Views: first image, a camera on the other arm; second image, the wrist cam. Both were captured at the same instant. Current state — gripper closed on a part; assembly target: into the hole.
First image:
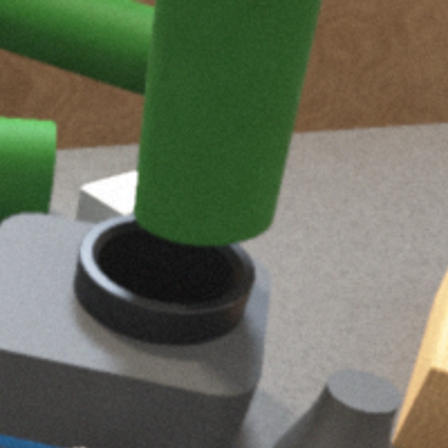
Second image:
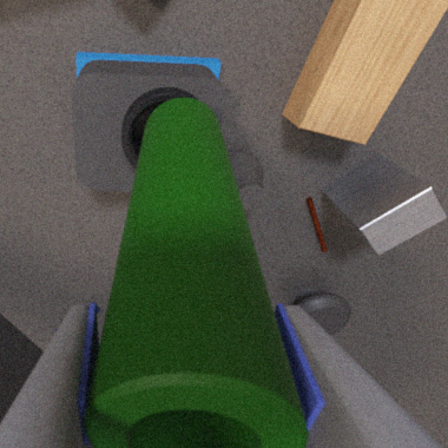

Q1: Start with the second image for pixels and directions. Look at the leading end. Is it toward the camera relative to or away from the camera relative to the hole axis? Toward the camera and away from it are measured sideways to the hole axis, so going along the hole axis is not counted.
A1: Toward
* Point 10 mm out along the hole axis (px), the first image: [175, 226]
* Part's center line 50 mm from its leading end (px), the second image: [183, 185]
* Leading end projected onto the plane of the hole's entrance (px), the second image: [179, 126]
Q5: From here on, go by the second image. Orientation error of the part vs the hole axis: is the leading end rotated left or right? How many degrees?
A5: Right, 5°
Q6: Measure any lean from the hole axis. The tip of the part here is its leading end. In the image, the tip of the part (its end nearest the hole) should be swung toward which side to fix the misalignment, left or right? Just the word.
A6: left
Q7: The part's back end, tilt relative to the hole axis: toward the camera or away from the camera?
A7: Toward
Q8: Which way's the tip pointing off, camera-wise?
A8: Away from the camera.
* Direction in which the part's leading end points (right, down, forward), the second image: [0.09, -0.55, 0.83]
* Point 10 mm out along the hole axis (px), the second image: [168, 147]
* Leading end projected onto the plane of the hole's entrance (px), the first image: [191, 249]
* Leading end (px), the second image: [182, 135]
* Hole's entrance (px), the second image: [166, 139]
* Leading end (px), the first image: [202, 211]
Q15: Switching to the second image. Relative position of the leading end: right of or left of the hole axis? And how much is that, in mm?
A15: Right, 7.8 mm
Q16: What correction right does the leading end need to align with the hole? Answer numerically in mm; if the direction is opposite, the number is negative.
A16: -7.8
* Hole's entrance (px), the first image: [167, 259]
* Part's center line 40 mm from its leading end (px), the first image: [228, 53]
